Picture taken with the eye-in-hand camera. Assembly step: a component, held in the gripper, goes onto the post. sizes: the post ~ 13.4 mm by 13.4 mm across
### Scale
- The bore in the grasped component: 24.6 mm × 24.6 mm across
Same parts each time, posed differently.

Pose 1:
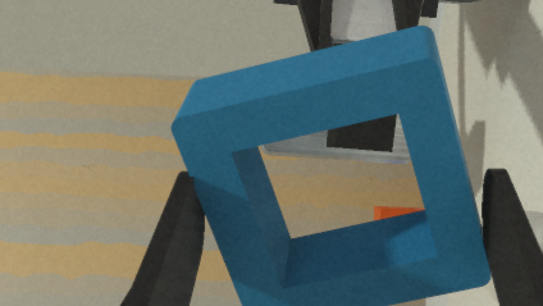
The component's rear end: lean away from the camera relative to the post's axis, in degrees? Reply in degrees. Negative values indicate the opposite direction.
1
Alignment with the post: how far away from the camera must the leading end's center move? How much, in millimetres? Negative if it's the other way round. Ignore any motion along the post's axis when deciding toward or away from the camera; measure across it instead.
8
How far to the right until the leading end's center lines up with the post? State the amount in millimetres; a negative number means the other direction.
4
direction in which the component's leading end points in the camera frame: [0.02, -0.42, 0.91]

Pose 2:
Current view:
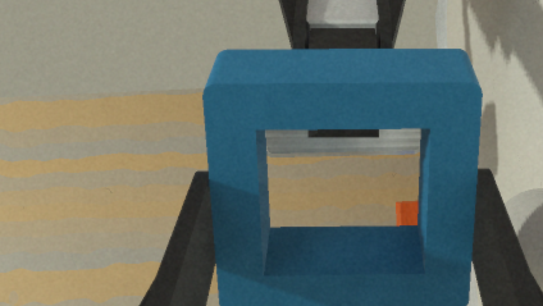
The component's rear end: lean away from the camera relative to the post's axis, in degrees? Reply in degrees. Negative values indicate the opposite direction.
0
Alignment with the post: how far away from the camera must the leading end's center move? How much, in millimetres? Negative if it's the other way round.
0
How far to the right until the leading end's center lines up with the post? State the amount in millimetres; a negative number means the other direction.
0
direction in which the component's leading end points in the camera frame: [-0.03, -0.41, 0.91]

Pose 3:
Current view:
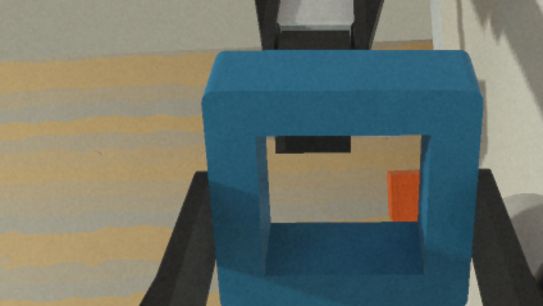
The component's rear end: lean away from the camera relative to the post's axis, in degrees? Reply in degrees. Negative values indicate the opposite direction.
0
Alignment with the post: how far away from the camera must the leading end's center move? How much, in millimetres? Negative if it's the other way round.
0
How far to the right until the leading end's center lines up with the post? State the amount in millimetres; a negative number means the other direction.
-5
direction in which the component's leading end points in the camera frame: [-0.02, -0.47, 0.88]

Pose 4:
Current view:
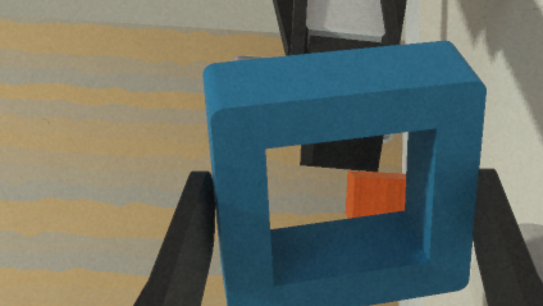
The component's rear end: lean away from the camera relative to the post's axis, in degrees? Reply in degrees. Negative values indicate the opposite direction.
2
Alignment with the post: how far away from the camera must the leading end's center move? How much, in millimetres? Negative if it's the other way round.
-1
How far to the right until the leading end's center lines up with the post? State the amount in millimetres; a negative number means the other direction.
2
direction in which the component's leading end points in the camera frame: [-0.24, -0.49, 0.84]

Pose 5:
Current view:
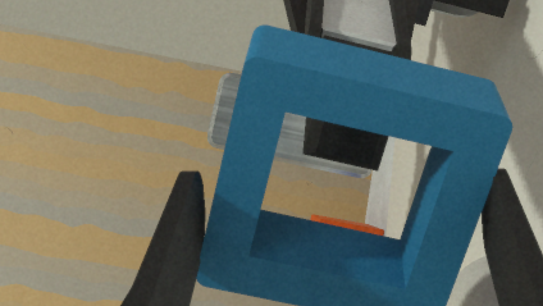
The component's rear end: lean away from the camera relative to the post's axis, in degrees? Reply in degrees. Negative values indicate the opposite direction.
0
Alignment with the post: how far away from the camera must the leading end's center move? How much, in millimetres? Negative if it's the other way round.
-2
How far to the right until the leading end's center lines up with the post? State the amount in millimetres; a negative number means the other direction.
1
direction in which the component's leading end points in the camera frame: [-0.03, -0.41, 0.91]

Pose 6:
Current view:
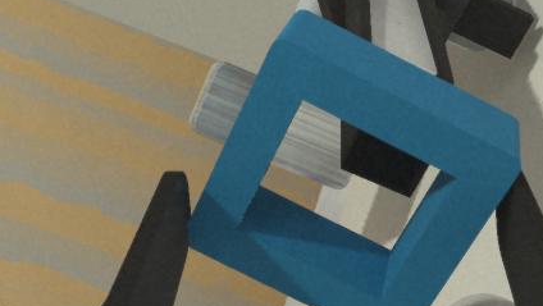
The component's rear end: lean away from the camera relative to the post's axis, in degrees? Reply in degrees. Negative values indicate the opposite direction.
-1
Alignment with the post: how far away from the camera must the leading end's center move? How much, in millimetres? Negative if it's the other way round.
2
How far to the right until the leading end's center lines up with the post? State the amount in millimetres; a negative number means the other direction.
6
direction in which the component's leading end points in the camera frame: [0.14, -0.40, 0.90]

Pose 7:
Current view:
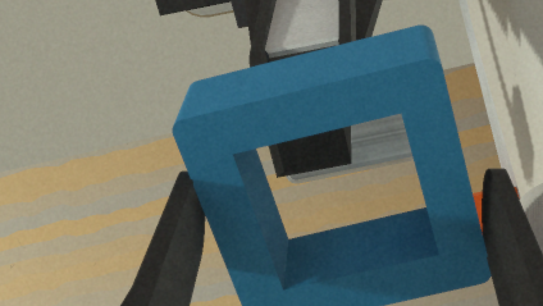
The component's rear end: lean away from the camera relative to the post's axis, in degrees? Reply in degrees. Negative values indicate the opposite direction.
1
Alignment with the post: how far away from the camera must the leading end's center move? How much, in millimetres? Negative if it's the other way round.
1
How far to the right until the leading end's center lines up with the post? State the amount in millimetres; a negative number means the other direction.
-6
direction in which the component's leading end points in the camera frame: [-0.02, -0.43, 0.90]
